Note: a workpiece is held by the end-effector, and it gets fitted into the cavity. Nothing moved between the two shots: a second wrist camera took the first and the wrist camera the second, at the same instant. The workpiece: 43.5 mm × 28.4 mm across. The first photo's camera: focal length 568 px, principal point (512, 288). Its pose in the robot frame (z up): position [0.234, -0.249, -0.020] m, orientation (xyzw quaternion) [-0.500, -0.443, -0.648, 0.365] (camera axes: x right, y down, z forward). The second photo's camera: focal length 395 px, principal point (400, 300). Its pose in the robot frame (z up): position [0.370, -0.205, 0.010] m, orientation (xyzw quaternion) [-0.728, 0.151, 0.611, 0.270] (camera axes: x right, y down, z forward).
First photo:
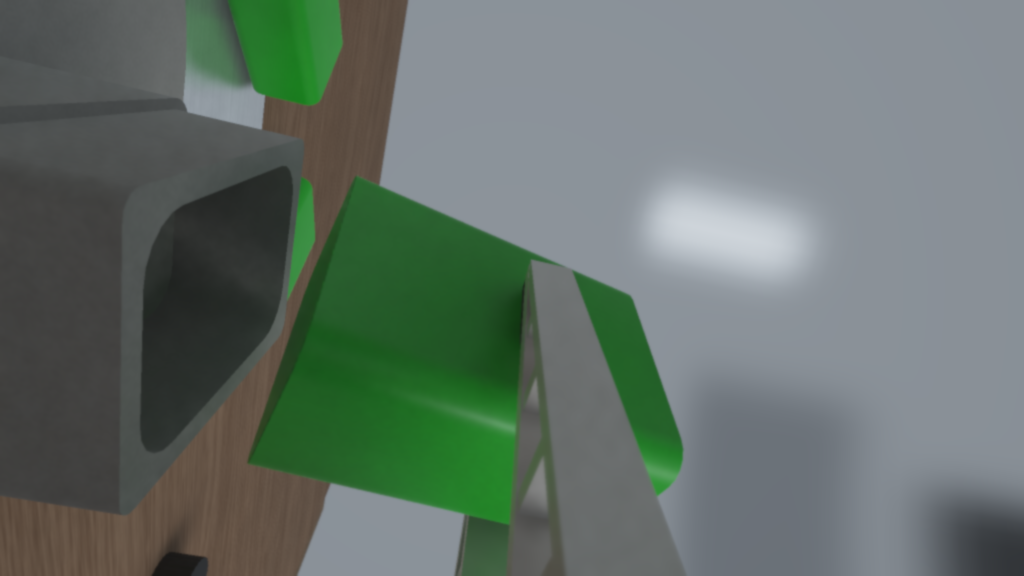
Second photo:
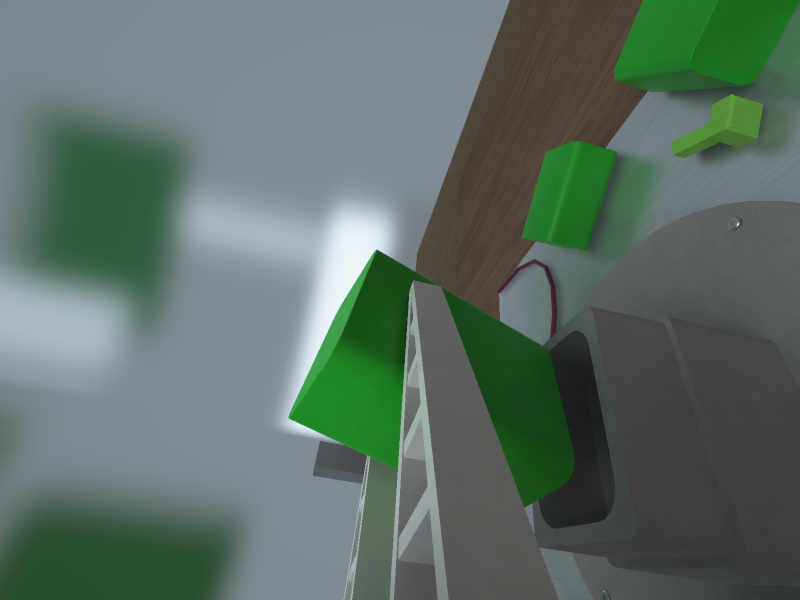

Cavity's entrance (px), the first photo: (233, 288)
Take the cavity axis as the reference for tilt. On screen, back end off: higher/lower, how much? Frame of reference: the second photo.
Higher, 15°
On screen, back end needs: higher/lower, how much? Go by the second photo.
Lower, 15°
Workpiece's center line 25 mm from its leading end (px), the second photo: (446, 383)
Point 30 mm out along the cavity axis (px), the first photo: (426, 327)
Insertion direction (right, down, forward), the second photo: [0.97, 0.21, 0.11]
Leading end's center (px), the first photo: (306, 304)
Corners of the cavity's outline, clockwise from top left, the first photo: (144, 220), (296, 159), (278, 322), (138, 479)
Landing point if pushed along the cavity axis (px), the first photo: (229, 288)
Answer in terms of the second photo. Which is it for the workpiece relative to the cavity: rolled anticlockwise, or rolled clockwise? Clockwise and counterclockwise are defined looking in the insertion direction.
Anticlockwise
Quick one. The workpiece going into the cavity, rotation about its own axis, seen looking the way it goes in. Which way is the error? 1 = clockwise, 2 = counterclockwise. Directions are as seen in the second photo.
2
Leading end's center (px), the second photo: (523, 424)
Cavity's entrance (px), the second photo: (562, 425)
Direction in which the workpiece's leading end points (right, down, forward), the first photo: [-0.87, -0.35, -0.36]
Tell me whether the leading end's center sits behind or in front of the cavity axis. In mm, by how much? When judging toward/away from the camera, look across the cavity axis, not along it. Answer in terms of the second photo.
In front, 0.2 mm
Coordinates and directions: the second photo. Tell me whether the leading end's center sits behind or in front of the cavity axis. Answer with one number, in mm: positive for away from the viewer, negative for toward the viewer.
-0.2
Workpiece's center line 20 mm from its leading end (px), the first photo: (426, 345)
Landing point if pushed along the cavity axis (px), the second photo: (562, 431)
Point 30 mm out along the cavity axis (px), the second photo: (458, 405)
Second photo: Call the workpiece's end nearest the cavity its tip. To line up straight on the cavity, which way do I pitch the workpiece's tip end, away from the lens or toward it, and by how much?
Toward the lens, 9°
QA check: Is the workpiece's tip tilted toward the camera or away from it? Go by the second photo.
The tip is tilted 9° away from the camera.
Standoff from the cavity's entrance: 11.6 mm
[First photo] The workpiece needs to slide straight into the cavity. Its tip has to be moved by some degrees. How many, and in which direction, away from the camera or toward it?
16 degrees, away from the camera.
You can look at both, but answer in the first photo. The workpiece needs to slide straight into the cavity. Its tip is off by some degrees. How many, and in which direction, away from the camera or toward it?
16 degrees, toward the camera.
